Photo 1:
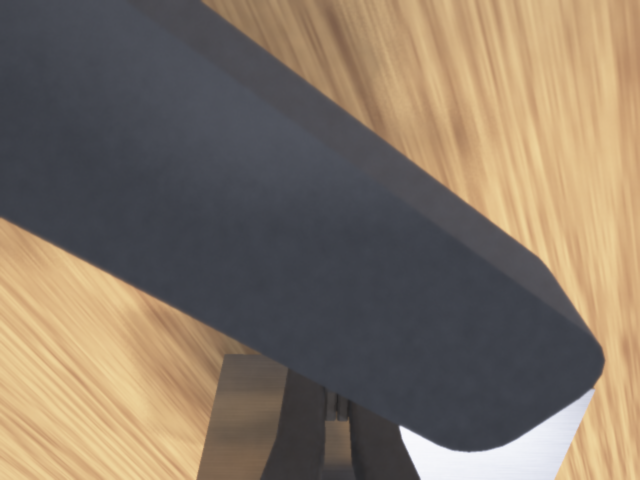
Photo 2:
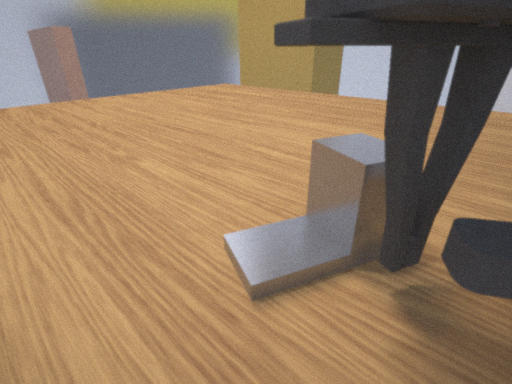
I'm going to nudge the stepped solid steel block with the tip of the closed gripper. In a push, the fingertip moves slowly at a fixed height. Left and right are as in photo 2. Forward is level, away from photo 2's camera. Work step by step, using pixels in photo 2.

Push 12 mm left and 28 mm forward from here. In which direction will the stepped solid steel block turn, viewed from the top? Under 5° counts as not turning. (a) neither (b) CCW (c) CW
Center of mass: (340, 207)
Path: (398, 262) to (357, 231)
The line of the push goes through the center of mass.
That leaves almost no lever to turn it.
Answer: a
